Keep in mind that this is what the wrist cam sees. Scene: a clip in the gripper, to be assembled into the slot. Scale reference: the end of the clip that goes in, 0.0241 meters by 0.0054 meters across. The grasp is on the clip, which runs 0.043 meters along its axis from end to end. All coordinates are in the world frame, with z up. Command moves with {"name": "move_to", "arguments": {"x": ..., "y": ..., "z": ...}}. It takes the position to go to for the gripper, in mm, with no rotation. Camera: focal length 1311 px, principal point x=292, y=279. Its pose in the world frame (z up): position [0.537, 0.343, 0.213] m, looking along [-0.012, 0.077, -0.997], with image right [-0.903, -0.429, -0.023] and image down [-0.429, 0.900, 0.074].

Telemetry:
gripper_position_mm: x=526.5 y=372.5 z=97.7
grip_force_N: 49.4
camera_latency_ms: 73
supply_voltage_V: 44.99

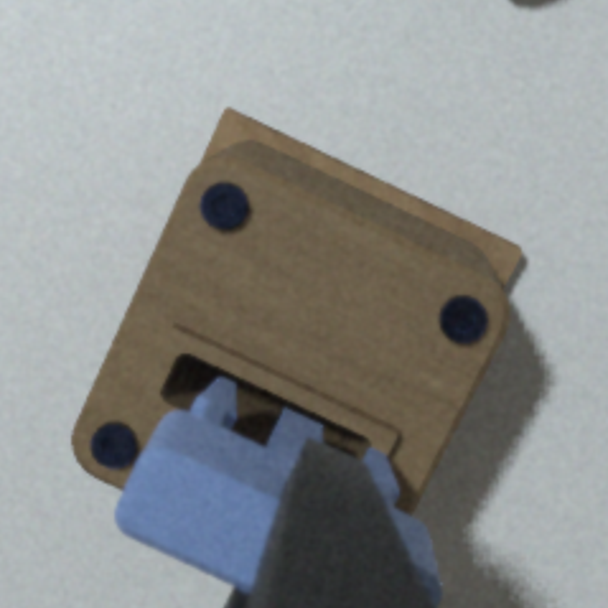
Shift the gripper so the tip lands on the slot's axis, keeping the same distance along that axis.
{"name": "move_to", "arguments": {"x": 530.1, "y": 372.7, "z": 97.7}}
